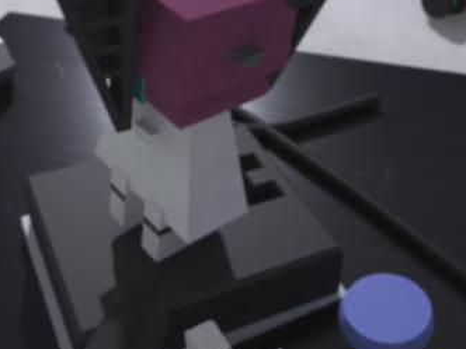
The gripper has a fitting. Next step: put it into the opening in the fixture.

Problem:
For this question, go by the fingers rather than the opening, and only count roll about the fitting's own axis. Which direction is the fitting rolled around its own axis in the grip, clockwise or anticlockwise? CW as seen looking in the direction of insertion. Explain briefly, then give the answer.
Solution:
Across its tip, its midline runs from (134, 238) to (195, 208)
Square in the fingers, that would run from (129, 231) to (200, 214)
So it's rolled about 16° anticlockwise
Final answer: anticlockwise

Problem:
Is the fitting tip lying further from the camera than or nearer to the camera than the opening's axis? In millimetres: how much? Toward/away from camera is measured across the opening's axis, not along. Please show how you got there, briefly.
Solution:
Tip at (165, 222), opening at (234, 182)
Gap along the axis ≈ 1.8 mm
Pushed straight in, it lands at (165, 227)
Its miss has a component of 42.8 px nearer to the camera
Scale that way ≈ 2.07 px/mm
Offset = 42.8 / 2.07 = 20.7 mm
Final answer: nearer, 20.7 mm

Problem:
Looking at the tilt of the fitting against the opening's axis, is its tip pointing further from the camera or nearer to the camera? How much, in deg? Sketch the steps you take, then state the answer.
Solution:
If it were straight, the fitting would be seen about 48° from end-on
It's seen about 45° from end-on
Its rear end leans 48 - 45 = 3° nearer to the camera, so its tip points further from the camera
Final answer: further, 3°

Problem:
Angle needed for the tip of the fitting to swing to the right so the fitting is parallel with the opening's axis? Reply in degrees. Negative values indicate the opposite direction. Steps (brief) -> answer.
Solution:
Tip at (165, 222)
50 mm back along its center line: (178, 88)
If it were straight, that would be at (159, 83)
The difference has a component of 19.3 px to the right
At about 3.81 px/mm, that's 19.3 / 3.81 = 5.1 mm
Its rear end leans asin(5.1 / 50) = 6° that way, so its tip points to the left
Final answer: +6

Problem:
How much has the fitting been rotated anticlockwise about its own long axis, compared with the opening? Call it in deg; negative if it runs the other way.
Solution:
+17

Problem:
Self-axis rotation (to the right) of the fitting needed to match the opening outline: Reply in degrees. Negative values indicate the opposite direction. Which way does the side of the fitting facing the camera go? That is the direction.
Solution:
-17

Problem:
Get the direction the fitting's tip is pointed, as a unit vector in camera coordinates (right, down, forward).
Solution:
[-0.18, 0.81, 0.56]
